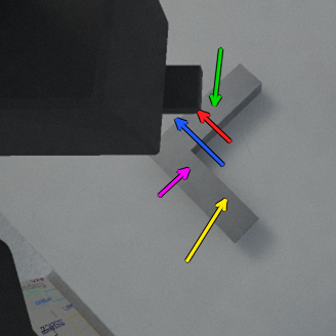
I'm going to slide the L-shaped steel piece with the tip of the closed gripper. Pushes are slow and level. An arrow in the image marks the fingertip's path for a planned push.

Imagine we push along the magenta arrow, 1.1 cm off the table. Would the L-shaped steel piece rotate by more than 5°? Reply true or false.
false
